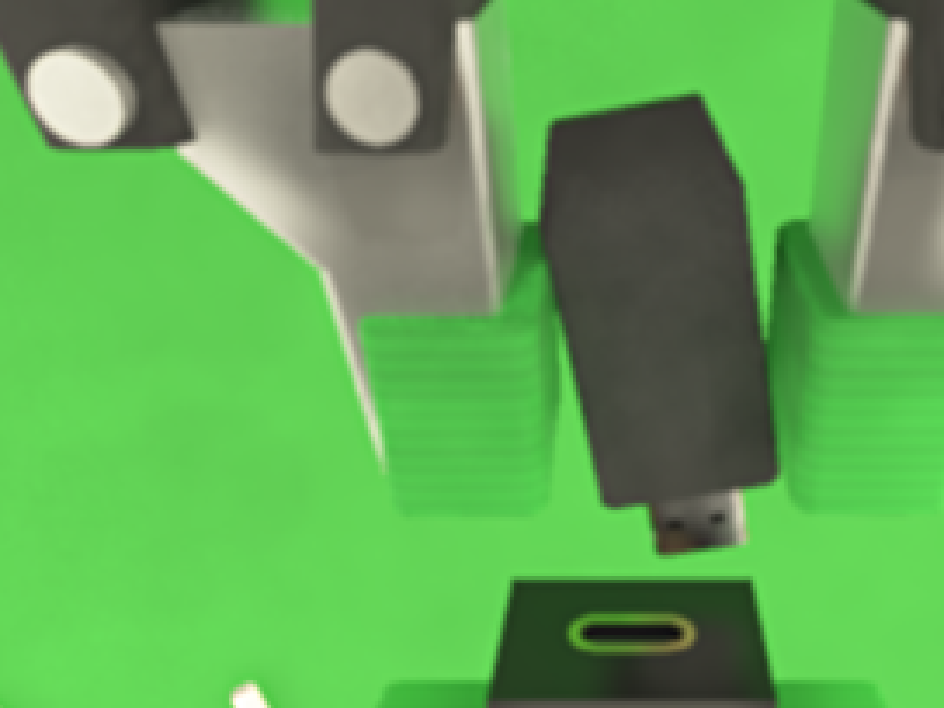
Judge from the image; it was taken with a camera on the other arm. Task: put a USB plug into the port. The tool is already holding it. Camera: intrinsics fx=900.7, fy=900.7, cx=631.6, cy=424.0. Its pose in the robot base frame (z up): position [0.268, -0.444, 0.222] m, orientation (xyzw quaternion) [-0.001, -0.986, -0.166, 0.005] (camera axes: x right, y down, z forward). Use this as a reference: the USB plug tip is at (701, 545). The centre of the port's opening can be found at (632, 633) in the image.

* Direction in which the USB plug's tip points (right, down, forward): [0.18, 0.89, 0.42]
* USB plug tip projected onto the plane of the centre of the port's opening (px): (699, 587)

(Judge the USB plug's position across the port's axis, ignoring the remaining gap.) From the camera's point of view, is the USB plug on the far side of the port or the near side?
The far side

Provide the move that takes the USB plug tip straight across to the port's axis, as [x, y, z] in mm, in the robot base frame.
[6.1, 0.6, 6.3]

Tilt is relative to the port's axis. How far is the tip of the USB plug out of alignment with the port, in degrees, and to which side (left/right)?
10 degrees, right

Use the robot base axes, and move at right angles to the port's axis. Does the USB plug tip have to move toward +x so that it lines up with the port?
Yes

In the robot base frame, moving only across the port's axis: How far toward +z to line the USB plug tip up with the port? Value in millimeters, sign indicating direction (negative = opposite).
+6.3

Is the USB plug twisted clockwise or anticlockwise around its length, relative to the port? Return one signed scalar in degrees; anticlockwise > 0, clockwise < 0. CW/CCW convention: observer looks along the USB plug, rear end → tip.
0

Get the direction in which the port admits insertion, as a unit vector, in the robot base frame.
[0.00, 0.99, -0.10]

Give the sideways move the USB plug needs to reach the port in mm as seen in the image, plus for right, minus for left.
-5.7 mm

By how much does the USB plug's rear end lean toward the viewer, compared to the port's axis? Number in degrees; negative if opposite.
+1

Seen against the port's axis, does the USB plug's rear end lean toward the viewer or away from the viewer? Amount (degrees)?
1 degree toward
